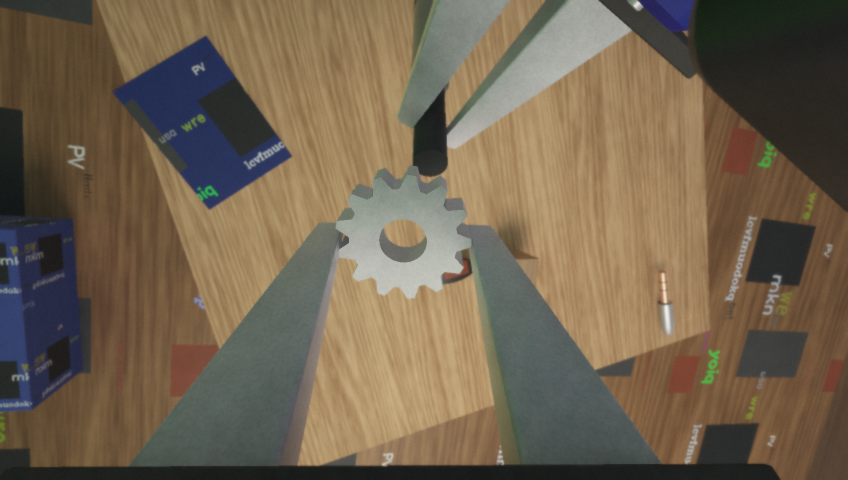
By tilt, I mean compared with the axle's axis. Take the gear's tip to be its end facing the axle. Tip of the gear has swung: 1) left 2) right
2
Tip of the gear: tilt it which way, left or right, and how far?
2° to the left
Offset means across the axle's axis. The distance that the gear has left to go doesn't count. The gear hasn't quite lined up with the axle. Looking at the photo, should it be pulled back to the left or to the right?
It should be pulled back to the right.
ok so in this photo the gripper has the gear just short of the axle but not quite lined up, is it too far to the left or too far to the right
too far to the left
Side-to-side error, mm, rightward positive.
-7.6 mm
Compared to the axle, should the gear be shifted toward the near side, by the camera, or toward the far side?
Toward the far side, 4.4 mm.
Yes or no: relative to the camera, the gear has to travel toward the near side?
No
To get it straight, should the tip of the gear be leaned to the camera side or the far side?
Lean it 29° to the camera side.
